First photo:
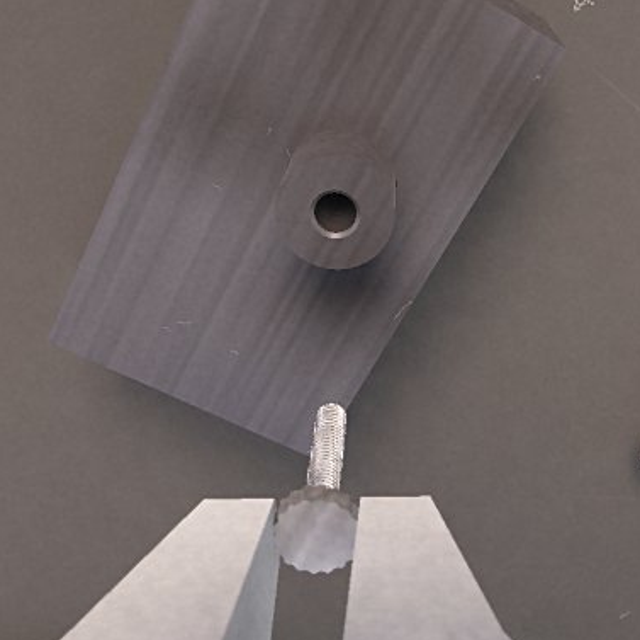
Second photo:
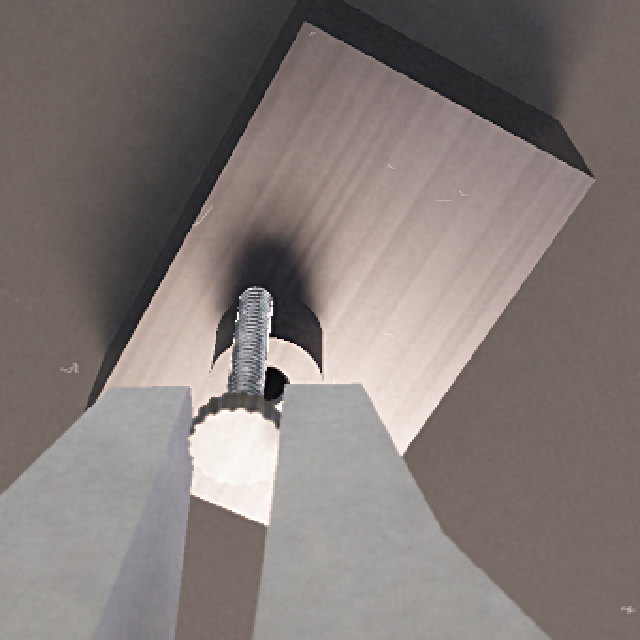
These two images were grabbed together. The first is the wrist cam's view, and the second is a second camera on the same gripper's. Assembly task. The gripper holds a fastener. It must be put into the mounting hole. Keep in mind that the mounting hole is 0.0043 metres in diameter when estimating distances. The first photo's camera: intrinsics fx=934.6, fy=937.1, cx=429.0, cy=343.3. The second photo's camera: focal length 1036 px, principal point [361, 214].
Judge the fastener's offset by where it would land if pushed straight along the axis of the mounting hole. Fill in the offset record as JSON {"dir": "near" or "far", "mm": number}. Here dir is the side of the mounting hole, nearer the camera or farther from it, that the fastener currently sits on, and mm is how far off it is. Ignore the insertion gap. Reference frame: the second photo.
{"dir": "near", "mm": 17}
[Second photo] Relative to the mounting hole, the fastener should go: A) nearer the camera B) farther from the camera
B
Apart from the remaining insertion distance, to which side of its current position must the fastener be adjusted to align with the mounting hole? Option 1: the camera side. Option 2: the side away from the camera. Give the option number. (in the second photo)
2
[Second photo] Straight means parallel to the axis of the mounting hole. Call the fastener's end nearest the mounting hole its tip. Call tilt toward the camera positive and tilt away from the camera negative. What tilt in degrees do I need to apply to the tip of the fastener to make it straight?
-4°
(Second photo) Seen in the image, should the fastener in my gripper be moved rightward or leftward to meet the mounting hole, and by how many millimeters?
Rightward, 2 mm
